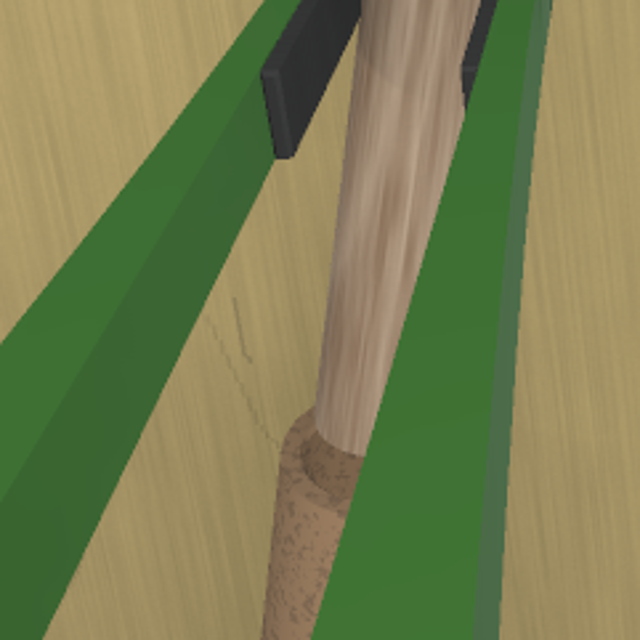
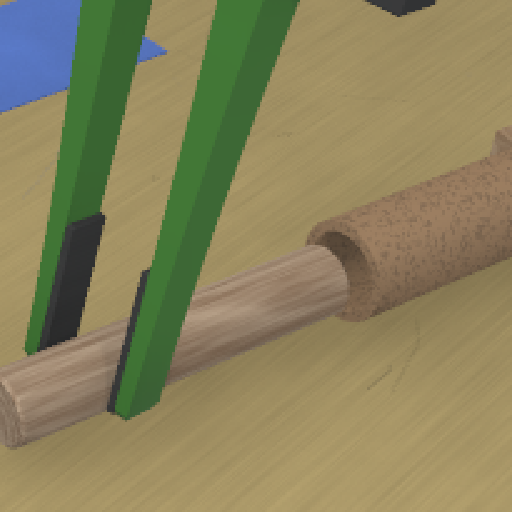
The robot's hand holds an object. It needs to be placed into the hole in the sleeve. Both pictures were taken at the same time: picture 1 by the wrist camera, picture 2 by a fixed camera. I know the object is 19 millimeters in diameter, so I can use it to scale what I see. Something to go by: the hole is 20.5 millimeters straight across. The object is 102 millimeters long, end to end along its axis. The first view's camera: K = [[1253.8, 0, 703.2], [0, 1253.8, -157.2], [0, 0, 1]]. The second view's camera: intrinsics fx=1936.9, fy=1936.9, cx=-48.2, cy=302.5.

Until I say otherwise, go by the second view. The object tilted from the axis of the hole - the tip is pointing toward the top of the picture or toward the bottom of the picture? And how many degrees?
0°
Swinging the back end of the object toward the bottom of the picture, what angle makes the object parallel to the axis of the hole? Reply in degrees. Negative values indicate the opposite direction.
0
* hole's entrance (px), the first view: (372, 448)
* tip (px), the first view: (376, 417)
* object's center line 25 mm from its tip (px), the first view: (394, 277)
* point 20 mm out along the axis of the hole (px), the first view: (386, 338)
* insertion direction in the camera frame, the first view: [-0.17, 0.96, 0.23]
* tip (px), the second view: (325, 278)
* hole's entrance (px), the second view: (341, 271)
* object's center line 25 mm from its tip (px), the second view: (251, 308)
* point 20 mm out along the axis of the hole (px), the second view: (283, 295)
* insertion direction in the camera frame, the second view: [0.83, -0.31, 0.47]
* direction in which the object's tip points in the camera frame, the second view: [0.83, -0.31, 0.47]
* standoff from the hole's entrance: 6 mm
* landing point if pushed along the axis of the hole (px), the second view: (341, 271)
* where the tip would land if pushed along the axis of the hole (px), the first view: (372, 448)
